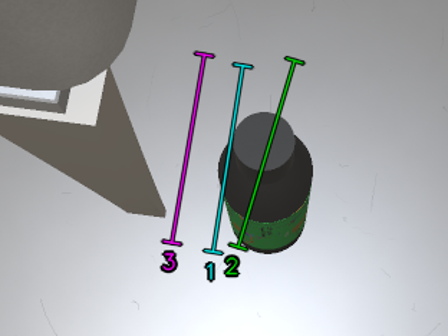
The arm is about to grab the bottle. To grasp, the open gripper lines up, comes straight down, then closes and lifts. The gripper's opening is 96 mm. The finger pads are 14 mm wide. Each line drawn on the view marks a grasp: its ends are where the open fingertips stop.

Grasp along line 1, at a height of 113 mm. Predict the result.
A finger catches its edge, and pushes it aside.
